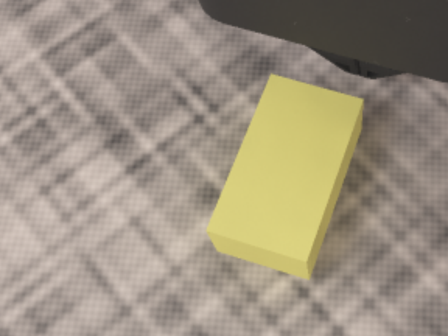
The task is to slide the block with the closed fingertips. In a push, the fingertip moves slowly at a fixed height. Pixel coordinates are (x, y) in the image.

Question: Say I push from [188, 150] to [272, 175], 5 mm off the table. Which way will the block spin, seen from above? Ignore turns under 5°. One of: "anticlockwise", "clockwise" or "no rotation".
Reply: no rotation
